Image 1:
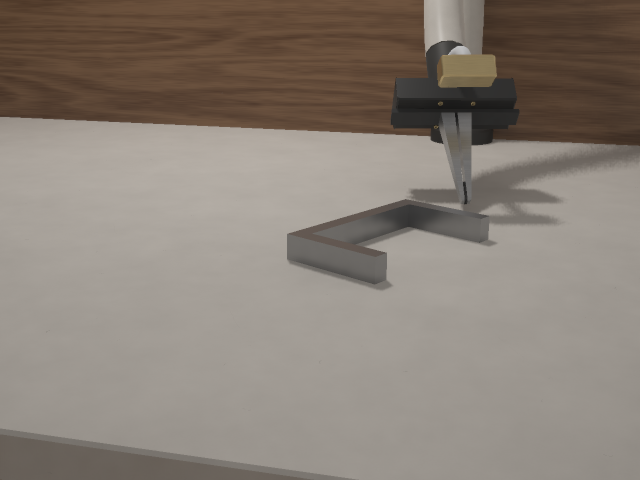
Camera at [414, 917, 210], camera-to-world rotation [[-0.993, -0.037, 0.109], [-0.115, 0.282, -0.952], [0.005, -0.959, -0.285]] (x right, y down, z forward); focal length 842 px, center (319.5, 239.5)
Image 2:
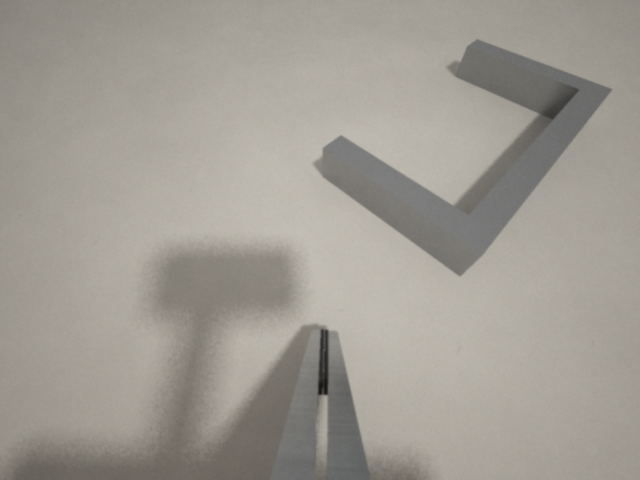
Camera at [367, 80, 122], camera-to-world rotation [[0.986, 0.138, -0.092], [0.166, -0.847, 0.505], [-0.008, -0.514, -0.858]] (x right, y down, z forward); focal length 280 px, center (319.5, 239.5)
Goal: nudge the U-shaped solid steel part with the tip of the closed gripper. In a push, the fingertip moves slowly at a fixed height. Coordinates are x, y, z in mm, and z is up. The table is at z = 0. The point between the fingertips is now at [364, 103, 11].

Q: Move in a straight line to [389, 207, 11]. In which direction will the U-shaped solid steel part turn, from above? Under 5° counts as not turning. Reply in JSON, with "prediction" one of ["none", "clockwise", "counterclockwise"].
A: {"prediction": "clockwise"}
